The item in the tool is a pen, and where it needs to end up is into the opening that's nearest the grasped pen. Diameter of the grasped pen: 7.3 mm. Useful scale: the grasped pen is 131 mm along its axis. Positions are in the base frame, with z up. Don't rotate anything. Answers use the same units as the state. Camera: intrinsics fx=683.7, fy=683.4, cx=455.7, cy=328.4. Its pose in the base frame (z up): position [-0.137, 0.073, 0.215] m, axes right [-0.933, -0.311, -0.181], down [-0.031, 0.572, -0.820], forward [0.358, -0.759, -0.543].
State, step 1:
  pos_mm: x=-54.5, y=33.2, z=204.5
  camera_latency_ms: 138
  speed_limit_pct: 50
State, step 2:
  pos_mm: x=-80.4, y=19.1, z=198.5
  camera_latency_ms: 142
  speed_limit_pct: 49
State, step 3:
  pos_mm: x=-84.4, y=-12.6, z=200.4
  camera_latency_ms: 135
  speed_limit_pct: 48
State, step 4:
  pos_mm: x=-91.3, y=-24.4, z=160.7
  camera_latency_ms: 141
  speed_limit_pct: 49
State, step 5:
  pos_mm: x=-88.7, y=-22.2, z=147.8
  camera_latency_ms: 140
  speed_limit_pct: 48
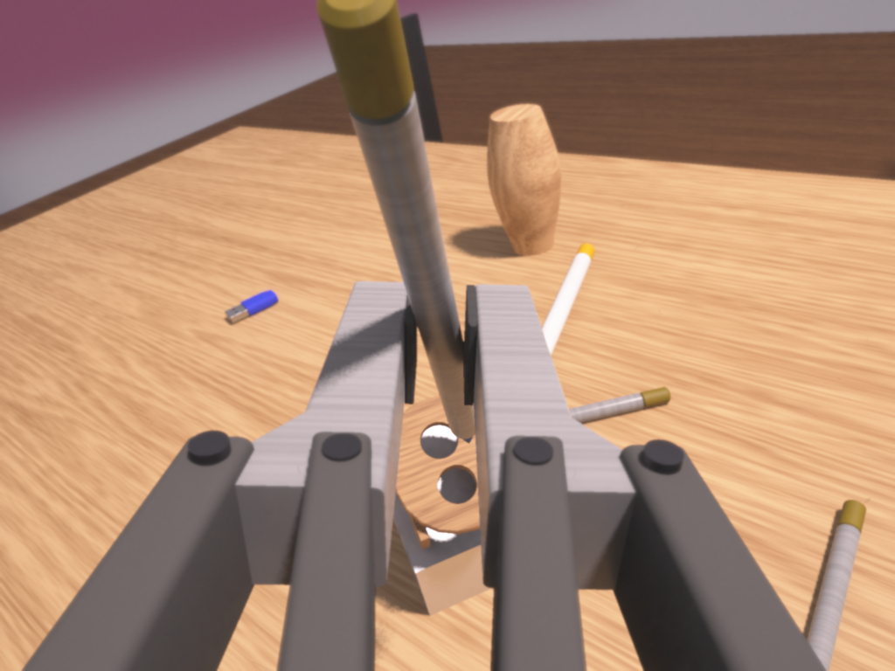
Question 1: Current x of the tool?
-88.7
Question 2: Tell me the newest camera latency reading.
140 ms
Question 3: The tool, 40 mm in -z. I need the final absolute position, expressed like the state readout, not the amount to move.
x=-88.7, y=-22.2, z=107.8
